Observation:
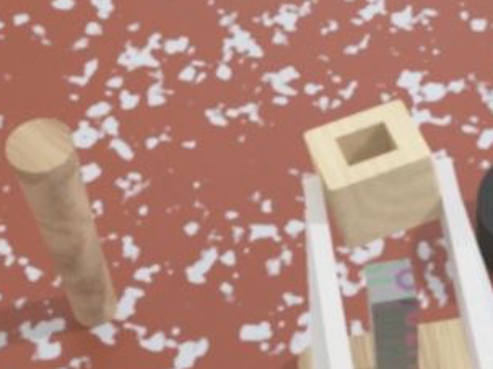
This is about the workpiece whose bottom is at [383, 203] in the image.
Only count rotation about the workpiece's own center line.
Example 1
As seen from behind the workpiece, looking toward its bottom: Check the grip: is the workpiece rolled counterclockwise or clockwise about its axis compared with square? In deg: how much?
Counterclockwise, 9°
